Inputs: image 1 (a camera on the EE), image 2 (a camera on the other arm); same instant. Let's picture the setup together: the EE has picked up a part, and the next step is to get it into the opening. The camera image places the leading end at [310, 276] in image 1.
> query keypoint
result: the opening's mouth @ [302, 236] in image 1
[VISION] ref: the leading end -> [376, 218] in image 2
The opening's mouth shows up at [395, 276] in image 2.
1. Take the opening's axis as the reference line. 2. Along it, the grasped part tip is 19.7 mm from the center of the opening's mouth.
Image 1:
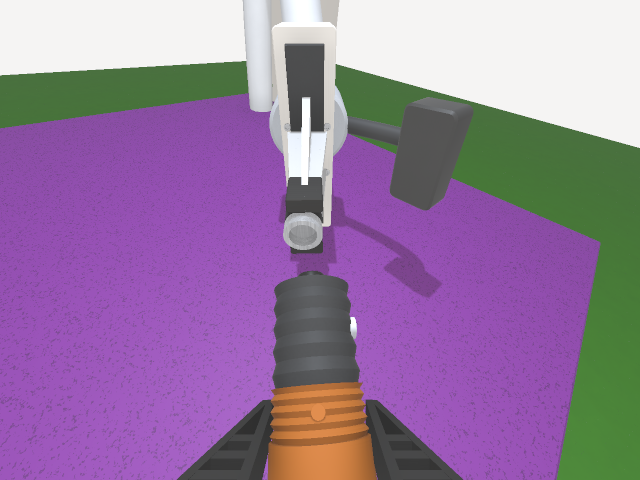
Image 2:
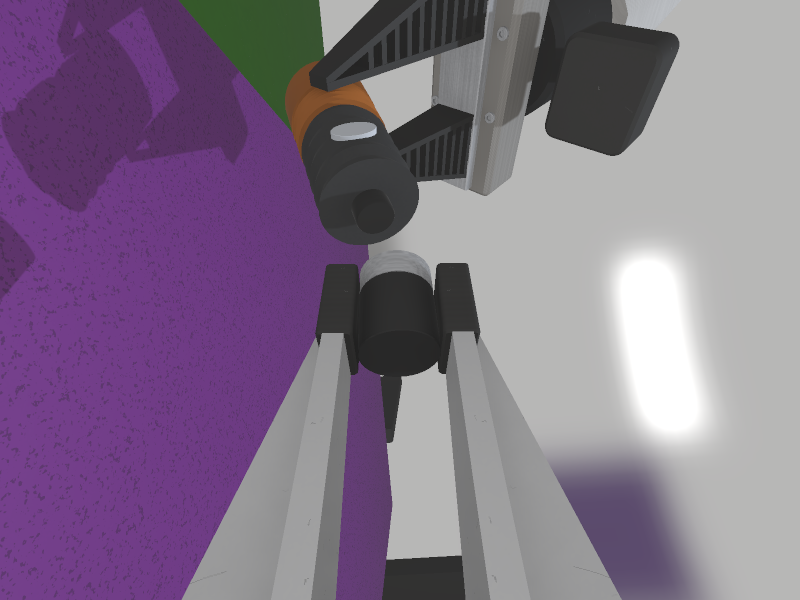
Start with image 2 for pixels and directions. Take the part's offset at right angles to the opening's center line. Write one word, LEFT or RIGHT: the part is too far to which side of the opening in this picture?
LEFT

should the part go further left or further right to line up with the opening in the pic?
further right

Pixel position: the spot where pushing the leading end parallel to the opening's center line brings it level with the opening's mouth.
[376, 267]

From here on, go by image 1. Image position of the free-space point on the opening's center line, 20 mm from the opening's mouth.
[301, 269]

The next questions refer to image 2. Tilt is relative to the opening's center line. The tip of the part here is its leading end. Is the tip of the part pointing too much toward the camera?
No

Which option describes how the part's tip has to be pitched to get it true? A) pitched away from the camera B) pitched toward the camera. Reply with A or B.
B

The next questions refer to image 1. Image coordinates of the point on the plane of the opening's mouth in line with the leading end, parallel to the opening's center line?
[311, 243]

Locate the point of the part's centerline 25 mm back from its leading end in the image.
[314, 339]

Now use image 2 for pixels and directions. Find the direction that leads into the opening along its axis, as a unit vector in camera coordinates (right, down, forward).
[0.05, 0.74, -0.67]

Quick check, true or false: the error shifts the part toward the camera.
True

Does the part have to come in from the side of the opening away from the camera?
No

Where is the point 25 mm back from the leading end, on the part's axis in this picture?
[354, 170]

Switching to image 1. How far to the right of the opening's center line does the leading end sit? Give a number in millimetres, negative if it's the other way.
3.9

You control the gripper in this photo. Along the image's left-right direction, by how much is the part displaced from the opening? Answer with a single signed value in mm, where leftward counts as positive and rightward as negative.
-3.9 mm

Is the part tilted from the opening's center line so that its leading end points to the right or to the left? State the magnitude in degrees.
3.7° left
